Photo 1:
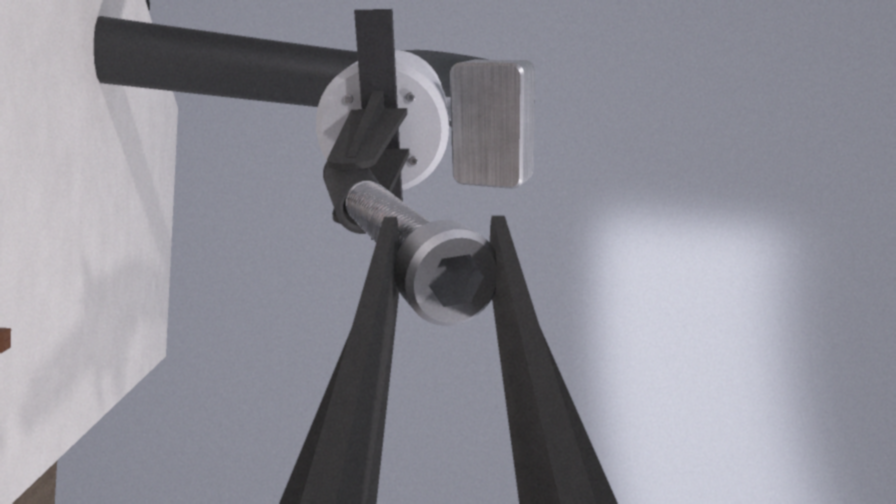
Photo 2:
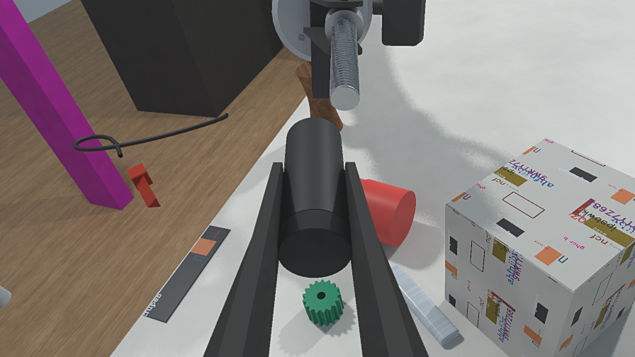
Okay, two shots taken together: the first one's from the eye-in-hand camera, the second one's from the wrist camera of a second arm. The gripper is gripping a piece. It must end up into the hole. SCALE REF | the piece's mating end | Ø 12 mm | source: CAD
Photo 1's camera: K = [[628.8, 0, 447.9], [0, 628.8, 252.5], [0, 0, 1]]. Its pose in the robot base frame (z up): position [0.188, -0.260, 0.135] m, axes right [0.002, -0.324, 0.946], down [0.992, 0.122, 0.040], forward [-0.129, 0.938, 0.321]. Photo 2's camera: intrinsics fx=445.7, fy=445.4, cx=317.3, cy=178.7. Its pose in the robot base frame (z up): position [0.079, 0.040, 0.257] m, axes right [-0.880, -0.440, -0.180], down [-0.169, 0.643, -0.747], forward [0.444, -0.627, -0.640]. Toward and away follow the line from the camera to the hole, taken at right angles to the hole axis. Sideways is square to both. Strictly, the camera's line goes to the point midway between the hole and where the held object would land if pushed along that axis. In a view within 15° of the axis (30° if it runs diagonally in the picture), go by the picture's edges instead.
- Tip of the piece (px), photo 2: (344, 99)
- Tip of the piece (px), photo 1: (366, 201)

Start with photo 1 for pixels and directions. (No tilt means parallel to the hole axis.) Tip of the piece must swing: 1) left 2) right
2

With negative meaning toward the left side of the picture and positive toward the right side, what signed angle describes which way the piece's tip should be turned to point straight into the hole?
+6°
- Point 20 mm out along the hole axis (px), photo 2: (313, 109)
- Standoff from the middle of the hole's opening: 33.0 mm
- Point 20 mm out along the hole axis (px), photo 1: (372, 227)

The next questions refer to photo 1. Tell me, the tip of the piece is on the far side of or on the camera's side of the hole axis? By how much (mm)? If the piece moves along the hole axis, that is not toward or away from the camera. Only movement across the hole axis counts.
12.3 mm to the camera's side

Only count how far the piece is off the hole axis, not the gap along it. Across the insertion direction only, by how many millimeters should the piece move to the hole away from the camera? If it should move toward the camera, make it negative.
+12.3 mm
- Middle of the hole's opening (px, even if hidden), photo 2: (313, 141)
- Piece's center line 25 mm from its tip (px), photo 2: (344, 65)
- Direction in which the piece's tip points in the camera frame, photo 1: [-0.36, -0.29, 0.89]
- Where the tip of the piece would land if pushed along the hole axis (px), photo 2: (350, 148)
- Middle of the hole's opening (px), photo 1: (363, 208)
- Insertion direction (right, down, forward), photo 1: [-0.27, -0.35, 0.90]
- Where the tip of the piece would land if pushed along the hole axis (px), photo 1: (350, 173)

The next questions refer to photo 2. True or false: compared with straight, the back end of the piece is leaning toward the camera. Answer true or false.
true

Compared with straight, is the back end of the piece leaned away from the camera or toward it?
Toward the camera
